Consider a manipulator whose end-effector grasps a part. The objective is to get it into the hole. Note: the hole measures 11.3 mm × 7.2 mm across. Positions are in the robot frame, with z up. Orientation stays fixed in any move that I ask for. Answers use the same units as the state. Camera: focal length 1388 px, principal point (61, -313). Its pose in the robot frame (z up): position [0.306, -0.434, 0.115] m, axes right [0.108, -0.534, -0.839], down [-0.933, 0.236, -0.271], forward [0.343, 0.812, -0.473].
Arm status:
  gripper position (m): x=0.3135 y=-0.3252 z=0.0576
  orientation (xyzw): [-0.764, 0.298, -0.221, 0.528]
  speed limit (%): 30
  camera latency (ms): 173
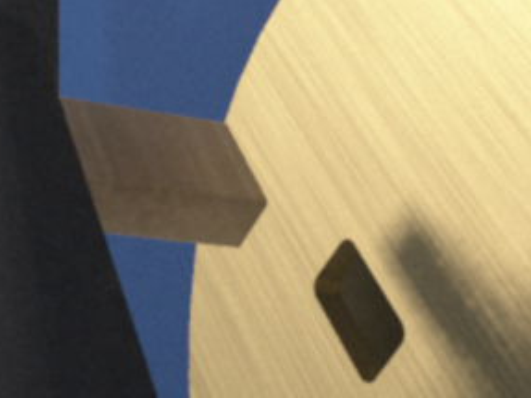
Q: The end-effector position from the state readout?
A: x=0.3135 y=-0.3252 z=0.0576

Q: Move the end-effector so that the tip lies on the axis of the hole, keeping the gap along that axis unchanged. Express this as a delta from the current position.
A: x=-0.0094 y=-0.0007 z=0.0000

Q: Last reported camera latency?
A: 173 ms

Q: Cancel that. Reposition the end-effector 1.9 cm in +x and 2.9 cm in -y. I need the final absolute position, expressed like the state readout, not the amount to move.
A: x=0.3325 y=-0.3542 z=0.0576
